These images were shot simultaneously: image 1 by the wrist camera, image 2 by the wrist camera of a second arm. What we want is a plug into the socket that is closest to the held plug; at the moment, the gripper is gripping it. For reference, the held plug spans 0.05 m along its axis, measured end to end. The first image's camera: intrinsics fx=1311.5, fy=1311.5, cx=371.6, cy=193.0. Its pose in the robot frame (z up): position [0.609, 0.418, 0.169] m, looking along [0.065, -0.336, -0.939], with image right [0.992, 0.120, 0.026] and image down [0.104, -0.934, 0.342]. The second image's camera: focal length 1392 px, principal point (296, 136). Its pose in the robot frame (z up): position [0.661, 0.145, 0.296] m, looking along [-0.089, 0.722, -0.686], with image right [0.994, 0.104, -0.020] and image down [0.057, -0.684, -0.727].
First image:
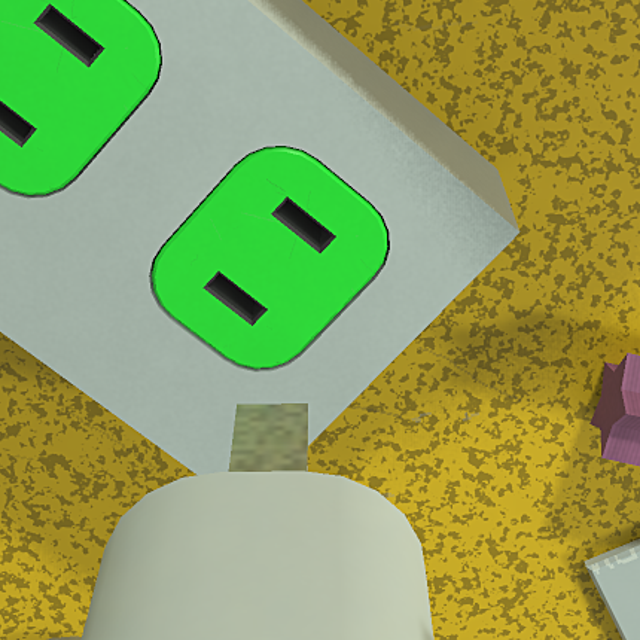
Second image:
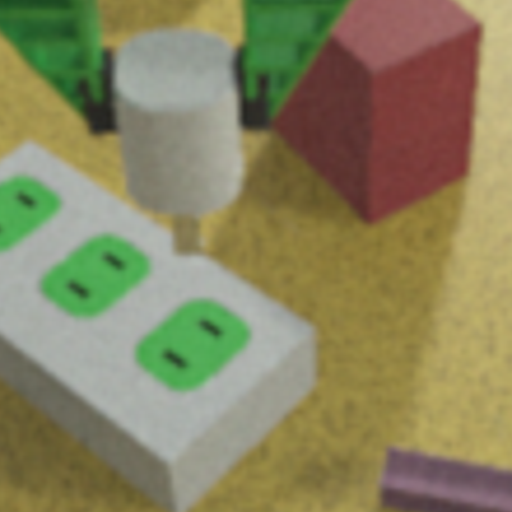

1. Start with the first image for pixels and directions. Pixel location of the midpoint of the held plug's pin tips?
(273, 470)
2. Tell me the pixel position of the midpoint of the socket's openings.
(269, 262)
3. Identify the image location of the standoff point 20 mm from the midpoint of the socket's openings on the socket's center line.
(260, 336)
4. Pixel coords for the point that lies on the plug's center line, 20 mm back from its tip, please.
(264, 614)
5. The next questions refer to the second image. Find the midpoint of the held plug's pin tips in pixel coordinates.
(189, 233)
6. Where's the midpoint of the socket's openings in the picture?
(192, 343)
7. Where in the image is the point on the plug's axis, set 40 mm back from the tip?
(177, 102)
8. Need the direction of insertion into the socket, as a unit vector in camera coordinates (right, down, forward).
[0.02, 0.73, 0.69]
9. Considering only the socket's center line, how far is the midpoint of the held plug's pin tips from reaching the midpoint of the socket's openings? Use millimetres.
43 mm
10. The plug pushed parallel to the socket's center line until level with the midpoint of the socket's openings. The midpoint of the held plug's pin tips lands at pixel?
(202, 351)
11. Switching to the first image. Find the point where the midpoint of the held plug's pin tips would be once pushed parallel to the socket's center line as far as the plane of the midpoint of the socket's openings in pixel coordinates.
(289, 280)
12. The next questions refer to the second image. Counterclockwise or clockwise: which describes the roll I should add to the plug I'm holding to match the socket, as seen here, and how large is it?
Clockwise, 41°.
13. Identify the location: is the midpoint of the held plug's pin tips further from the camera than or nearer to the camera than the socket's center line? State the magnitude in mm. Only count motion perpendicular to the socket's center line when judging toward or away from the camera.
nearer, 3 mm
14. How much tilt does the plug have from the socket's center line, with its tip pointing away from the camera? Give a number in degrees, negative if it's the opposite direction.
+1
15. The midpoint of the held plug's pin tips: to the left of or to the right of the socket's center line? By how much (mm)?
right, 2 mm
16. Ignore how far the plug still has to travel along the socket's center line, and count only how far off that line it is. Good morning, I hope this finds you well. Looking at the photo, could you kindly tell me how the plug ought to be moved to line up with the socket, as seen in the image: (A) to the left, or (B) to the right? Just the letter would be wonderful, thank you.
A
